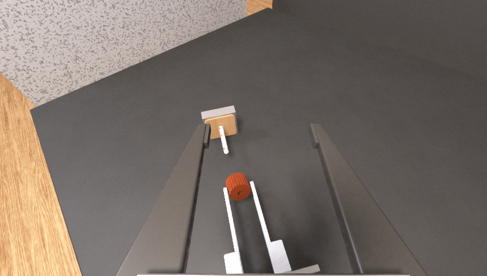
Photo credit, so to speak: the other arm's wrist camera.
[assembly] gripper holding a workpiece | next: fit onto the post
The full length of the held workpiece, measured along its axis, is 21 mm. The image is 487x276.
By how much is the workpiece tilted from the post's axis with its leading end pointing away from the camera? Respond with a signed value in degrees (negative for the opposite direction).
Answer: 14.5
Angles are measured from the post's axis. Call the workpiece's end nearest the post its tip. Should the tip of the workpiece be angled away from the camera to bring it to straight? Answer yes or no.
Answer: no
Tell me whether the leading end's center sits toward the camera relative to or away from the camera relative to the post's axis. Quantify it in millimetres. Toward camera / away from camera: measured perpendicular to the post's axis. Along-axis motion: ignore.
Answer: Unclear from this view: somewhere between 5 mm toward and 5 mm away. I'd look again from closer, or from another side.
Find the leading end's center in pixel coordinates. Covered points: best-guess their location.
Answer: (236, 180)
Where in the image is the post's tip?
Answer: (226, 152)
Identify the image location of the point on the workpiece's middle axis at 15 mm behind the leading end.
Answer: (239, 189)
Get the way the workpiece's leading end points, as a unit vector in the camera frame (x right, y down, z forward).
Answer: [-0.28, -0.52, 0.80]
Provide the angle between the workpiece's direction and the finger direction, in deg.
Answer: 15.5
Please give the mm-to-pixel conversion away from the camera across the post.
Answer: 0.4
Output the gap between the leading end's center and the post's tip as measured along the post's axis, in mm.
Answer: 48
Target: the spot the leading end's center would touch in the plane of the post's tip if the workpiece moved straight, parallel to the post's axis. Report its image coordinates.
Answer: (229, 151)
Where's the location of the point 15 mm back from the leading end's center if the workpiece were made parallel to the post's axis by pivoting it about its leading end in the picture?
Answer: (238, 191)
